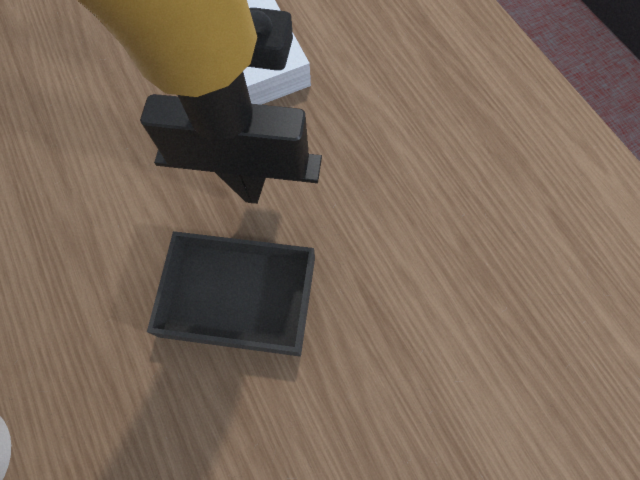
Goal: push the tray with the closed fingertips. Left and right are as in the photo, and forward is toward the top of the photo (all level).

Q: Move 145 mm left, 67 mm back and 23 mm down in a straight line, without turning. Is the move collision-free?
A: No
